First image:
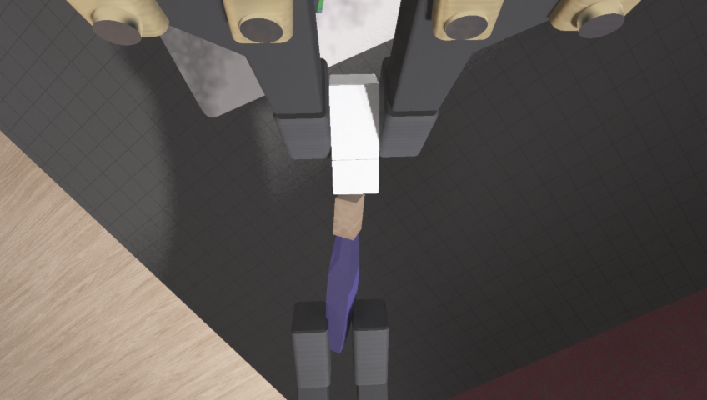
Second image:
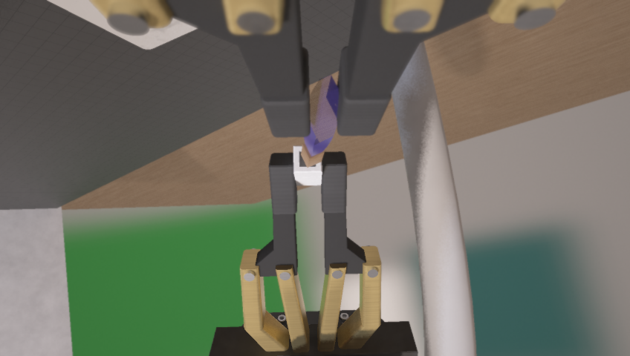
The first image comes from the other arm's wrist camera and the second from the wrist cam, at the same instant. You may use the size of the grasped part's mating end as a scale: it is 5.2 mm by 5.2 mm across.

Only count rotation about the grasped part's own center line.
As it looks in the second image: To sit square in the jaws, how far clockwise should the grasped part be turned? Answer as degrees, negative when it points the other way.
24

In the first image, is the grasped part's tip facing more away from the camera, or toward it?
Toward

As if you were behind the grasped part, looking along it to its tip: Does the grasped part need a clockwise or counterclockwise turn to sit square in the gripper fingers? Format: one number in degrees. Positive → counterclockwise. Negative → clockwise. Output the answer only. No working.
-24

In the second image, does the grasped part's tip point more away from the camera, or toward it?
Away
